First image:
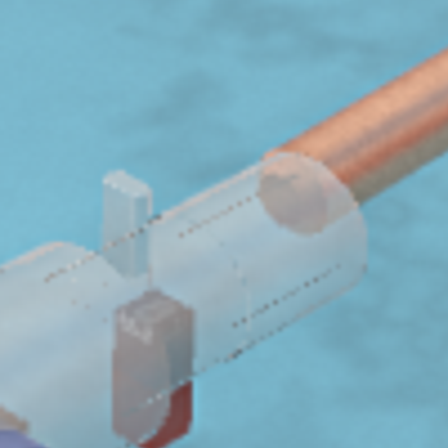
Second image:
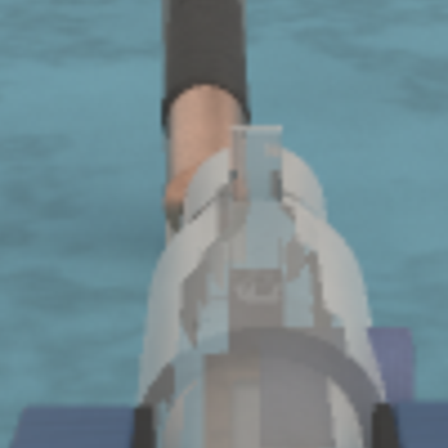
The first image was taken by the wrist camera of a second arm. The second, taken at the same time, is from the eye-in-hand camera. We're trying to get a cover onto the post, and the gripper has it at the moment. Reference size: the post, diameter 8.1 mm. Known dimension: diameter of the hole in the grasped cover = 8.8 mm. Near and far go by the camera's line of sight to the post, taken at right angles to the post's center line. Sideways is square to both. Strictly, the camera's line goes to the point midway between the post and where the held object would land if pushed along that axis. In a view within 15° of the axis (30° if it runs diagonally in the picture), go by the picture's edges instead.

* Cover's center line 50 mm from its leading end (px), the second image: [261, 422]
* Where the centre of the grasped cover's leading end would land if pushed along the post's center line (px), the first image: [318, 218]
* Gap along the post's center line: 1 mm
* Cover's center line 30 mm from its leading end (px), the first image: [52, 365]
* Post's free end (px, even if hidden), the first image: [280, 200]
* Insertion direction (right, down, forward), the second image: [0.02, -0.44, 0.90]
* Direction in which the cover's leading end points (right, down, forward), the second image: [0.03, -0.40, 0.91]
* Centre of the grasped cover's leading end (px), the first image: [312, 222]
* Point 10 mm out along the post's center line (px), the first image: [199, 249]
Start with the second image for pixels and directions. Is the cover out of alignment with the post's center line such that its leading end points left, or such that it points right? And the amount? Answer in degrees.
Right, 1°
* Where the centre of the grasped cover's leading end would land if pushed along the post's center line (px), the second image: [253, 208]
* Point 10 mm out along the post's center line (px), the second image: [207, 247]
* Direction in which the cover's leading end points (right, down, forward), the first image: [0.59, -0.38, 0.71]
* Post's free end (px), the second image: [206, 210]
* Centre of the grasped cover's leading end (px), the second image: [253, 211]
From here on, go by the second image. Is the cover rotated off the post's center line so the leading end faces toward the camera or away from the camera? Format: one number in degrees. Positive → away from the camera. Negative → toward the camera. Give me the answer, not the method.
2
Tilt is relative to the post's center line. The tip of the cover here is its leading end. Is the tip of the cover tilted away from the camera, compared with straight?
Yes
